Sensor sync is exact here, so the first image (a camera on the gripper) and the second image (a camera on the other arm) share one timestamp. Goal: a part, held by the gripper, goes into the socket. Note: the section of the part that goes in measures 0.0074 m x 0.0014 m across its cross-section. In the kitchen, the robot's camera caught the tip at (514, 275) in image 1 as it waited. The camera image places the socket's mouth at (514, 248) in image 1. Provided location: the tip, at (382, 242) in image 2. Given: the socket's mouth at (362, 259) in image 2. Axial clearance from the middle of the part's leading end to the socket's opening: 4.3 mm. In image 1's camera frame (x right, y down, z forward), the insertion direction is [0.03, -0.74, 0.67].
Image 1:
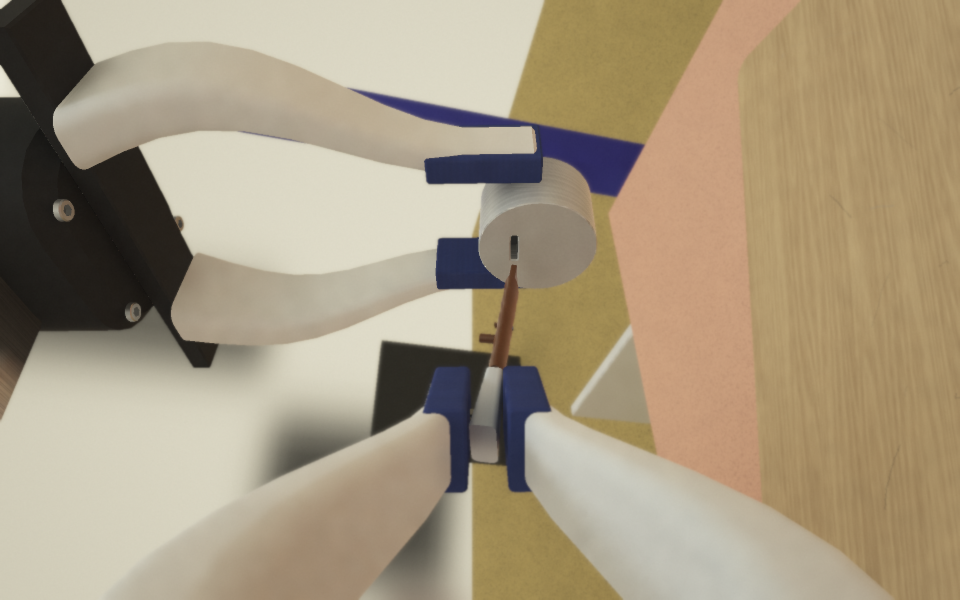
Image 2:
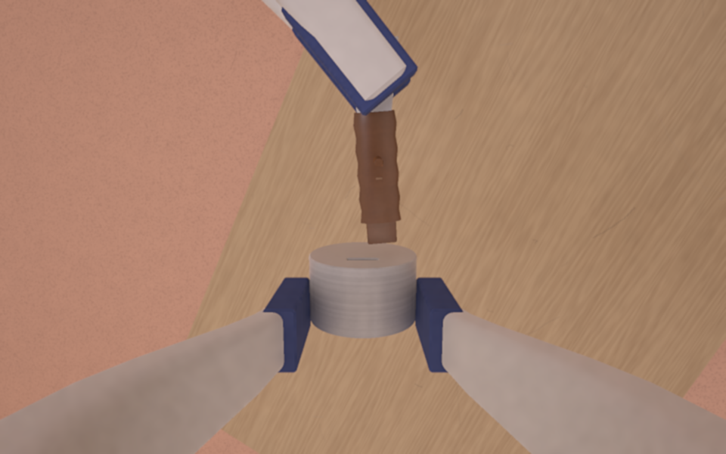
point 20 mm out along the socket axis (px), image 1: (514, 311)
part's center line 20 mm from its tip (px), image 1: (503, 335)
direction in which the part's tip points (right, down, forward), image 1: [0.16, -0.69, 0.71]
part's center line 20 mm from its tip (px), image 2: (377, 164)
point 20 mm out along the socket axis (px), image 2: (362, 180)
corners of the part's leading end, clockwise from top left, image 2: (367, 242), (396, 240), (397, 242), (367, 244)
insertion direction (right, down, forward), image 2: [0.00, 0.98, 0.19]
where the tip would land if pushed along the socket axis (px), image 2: (382, 258)
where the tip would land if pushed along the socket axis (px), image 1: (514, 263)
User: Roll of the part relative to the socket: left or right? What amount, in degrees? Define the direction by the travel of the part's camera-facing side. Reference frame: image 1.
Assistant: 3 deg left
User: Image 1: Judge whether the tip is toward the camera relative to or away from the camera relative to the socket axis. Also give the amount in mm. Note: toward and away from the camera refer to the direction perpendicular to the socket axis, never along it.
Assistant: 5.0 mm away
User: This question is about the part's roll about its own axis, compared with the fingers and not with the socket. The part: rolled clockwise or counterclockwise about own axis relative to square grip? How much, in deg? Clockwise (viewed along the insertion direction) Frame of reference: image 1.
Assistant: 2 deg counterclockwise
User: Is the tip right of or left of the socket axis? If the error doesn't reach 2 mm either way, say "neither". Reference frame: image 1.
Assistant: neither
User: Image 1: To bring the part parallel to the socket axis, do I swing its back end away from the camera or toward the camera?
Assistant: away
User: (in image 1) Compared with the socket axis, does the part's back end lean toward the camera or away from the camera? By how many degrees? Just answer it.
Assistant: 4 deg toward
